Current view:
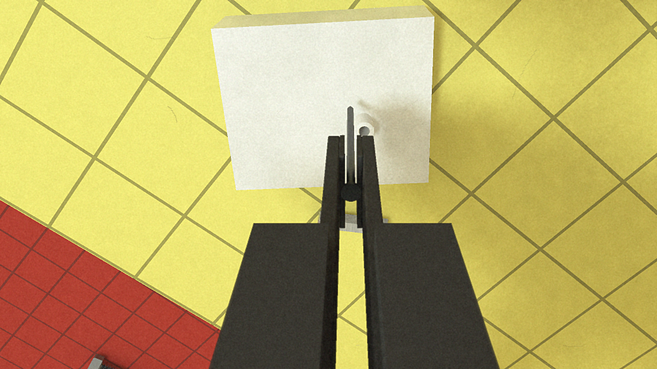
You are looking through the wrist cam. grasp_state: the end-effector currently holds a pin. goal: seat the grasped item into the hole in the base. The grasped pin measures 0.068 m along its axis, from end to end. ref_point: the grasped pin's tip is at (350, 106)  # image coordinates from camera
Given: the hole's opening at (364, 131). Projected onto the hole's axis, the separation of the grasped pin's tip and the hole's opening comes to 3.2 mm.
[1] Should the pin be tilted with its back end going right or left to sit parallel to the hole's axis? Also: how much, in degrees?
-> Right, 1°
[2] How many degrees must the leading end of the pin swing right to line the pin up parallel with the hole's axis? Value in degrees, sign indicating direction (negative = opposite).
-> -1
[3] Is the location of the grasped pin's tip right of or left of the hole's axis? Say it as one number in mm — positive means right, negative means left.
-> -4.6
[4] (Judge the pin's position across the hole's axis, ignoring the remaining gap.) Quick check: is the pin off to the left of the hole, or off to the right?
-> It's off to the left.
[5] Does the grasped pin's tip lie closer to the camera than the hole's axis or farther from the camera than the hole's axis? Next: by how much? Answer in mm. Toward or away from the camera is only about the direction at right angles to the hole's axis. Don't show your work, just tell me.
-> Closer, 11.8 mm
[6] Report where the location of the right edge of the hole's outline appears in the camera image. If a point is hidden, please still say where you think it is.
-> (369, 131)
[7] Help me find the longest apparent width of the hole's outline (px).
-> 11 px
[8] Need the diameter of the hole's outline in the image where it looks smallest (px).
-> 10 px
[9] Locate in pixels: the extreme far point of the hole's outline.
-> (364, 136)
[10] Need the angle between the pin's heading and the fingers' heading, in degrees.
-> 0°
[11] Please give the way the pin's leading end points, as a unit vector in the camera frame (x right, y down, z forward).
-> [0.03, -0.46, 0.89]
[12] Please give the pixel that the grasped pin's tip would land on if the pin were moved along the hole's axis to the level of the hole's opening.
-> (350, 103)
